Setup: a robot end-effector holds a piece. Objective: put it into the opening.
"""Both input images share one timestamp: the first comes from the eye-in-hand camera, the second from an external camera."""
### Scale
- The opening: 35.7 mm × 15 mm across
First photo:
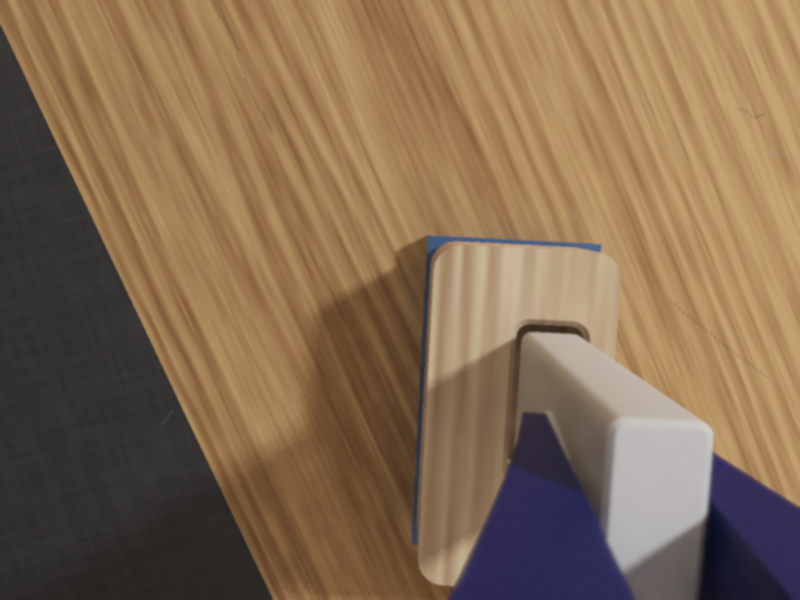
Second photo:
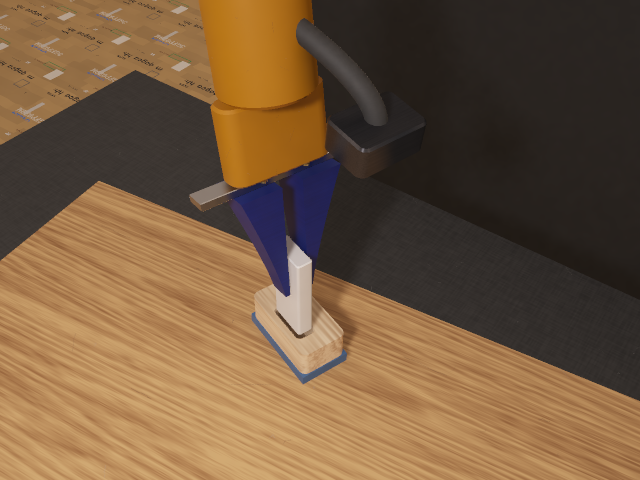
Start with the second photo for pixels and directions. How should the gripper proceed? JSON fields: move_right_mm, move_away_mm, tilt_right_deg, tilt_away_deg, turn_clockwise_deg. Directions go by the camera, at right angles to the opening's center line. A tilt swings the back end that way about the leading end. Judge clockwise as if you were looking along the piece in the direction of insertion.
{"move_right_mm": 0.3, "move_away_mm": -0.5, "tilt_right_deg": 0, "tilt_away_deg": 0, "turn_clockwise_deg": 0}
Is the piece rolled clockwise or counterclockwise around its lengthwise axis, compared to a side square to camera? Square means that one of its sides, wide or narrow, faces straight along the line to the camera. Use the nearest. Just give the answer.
Counterclockwise
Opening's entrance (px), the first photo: (546, 405)
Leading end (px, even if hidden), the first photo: (546, 408)
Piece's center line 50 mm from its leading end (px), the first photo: (600, 482)
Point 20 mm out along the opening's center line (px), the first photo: (562, 428)
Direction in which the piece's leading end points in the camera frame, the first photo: [0.00, -0.10, 0.99]
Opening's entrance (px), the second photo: (294, 320)
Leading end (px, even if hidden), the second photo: (294, 318)
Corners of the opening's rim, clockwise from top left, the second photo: (274, 310), (290, 302), (314, 330), (298, 338)
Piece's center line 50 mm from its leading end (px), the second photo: (292, 276)
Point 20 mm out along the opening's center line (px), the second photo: (294, 303)
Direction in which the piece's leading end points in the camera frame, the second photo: [-0.01, 0.71, 0.70]
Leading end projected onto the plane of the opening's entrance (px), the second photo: (294, 319)
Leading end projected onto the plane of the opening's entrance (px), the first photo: (545, 407)
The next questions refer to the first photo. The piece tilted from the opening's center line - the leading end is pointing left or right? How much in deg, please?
0°
